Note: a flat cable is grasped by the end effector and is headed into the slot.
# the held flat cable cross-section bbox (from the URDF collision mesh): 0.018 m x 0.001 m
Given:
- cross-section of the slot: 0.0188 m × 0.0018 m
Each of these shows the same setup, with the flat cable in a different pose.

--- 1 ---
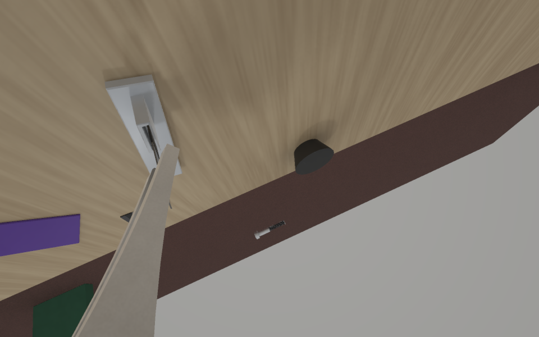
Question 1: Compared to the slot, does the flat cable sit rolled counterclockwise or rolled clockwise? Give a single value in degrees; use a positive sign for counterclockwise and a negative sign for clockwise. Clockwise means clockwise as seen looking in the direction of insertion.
-2

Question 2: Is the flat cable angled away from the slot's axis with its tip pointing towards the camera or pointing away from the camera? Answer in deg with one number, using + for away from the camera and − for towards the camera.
-2

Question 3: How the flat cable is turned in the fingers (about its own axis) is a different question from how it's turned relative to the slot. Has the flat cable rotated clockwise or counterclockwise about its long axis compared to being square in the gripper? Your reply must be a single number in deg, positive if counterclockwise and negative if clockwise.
29

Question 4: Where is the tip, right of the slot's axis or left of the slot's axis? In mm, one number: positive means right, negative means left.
1.3

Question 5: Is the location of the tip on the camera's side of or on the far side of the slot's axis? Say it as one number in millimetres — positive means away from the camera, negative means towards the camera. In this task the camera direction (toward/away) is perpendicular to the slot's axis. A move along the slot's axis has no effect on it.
-4.9

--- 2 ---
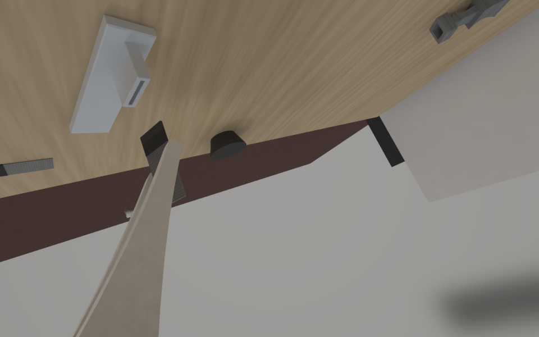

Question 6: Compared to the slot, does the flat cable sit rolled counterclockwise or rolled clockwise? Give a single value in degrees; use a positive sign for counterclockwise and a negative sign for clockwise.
-8

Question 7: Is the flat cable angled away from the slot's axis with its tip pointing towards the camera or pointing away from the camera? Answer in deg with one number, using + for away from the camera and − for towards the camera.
-5

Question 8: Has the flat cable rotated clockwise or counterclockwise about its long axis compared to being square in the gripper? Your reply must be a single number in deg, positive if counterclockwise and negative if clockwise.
-7

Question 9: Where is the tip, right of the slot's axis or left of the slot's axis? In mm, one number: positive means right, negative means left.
0.4

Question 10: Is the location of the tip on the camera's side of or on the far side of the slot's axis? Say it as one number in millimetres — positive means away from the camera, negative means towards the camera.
0.0

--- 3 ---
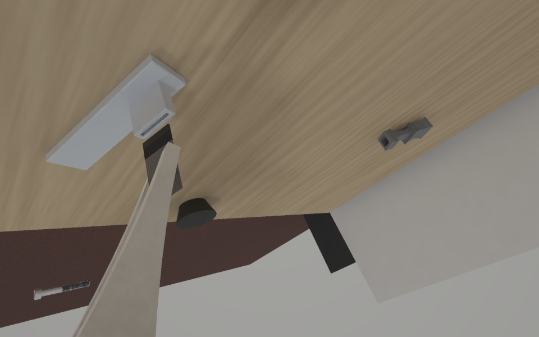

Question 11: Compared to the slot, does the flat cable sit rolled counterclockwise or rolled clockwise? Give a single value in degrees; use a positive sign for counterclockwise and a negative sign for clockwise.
-1

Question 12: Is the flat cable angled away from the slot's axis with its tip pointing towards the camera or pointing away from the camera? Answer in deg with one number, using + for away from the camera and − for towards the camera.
1

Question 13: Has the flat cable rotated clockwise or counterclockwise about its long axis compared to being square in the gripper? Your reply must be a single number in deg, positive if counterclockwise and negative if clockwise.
-22

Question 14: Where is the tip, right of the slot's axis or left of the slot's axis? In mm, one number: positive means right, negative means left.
-0.6

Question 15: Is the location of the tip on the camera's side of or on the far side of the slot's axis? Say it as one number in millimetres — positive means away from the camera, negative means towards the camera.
1.9

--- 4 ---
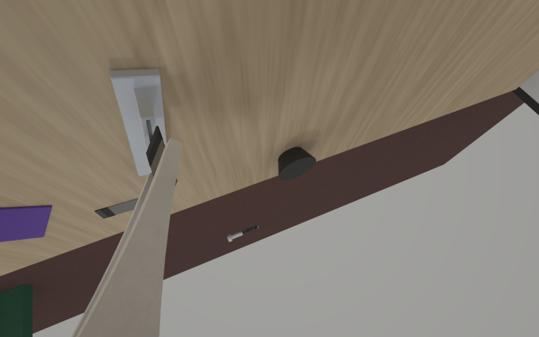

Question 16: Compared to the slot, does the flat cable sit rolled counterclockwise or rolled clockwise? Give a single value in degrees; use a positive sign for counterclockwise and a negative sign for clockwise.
-23

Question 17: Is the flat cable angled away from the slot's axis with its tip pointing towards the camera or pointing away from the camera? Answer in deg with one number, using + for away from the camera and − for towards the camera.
10

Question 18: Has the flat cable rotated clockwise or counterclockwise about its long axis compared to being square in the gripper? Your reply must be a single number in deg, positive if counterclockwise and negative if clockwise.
0

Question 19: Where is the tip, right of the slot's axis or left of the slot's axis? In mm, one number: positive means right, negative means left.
-0.1

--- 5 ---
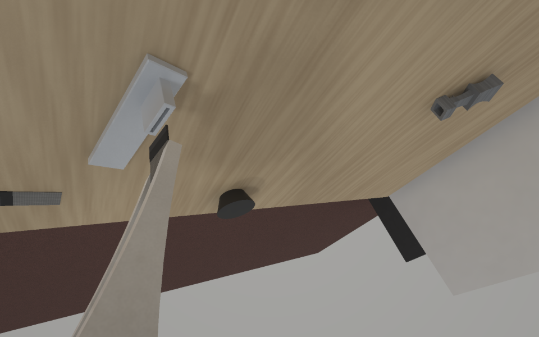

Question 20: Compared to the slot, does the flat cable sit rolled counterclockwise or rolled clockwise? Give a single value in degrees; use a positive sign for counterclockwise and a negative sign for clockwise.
0

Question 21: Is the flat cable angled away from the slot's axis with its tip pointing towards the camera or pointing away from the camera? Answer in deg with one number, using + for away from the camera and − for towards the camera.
3

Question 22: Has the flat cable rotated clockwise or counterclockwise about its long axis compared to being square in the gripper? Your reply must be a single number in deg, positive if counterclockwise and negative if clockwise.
-7

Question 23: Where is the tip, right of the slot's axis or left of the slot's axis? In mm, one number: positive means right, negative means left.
-2.0

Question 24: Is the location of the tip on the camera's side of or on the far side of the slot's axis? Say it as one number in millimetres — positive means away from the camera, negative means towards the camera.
0.8

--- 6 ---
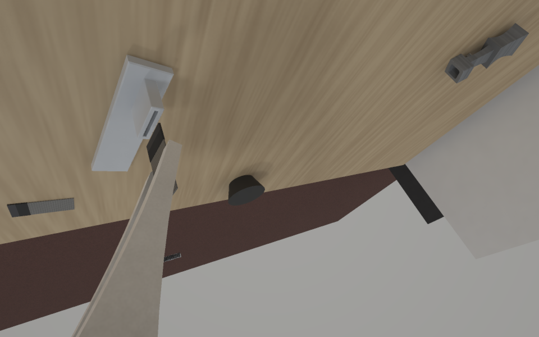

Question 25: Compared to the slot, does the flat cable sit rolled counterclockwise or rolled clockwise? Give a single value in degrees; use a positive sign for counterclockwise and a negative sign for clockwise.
0

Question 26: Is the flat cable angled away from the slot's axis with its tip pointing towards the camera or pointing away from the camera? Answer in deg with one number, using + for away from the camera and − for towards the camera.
0

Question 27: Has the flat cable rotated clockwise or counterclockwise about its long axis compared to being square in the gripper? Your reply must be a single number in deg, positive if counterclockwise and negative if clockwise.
0

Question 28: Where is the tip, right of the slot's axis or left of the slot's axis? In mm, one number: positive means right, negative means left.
0.0

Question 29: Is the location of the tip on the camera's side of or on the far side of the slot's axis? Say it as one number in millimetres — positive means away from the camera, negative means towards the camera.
0.0

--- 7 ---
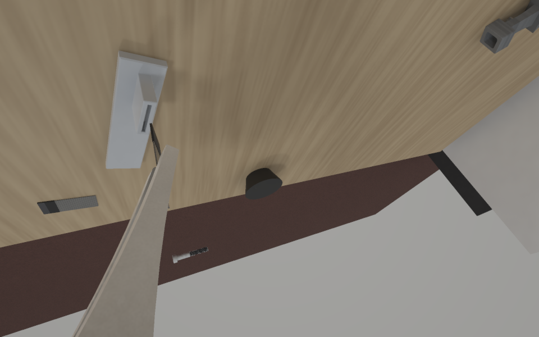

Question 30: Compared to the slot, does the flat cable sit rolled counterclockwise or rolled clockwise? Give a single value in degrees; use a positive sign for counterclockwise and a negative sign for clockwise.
22

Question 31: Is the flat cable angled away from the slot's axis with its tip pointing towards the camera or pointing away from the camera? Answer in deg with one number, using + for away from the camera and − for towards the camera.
-5

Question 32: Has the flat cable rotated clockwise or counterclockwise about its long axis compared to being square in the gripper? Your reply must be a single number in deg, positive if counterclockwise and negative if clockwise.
30

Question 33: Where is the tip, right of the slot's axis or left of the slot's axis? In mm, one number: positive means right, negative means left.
2.3

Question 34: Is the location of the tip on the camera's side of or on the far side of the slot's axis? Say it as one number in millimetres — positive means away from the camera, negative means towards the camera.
0.7

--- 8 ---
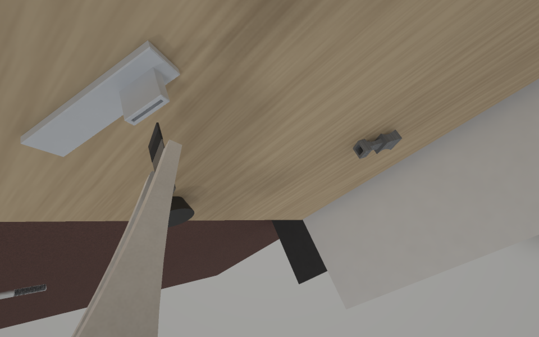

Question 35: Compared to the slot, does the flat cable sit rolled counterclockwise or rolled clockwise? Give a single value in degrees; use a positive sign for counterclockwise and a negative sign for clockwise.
34

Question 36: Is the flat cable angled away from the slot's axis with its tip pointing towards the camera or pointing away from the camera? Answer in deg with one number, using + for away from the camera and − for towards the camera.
0

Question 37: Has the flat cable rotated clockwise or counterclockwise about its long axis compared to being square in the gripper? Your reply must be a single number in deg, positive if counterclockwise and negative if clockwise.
6

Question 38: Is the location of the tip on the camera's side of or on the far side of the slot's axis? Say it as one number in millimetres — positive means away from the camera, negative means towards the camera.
5.6
